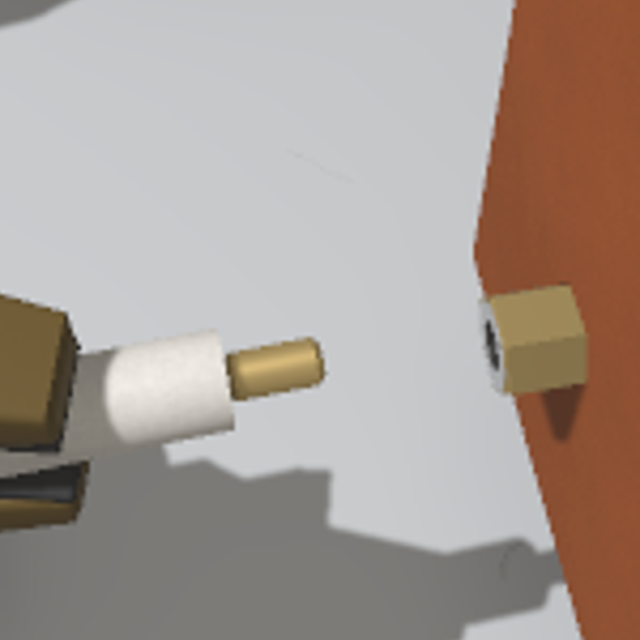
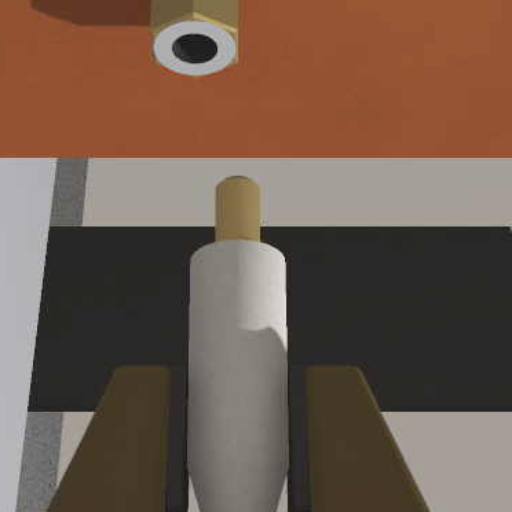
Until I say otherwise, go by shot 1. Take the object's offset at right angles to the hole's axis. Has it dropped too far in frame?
No

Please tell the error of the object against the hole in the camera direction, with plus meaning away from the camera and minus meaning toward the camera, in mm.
-5.5 mm

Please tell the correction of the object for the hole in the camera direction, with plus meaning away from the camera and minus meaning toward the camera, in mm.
+5.5 mm

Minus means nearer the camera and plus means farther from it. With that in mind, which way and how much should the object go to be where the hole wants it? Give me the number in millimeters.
+5.5 mm

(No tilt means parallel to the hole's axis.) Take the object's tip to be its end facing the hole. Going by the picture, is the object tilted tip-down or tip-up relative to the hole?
tip-up
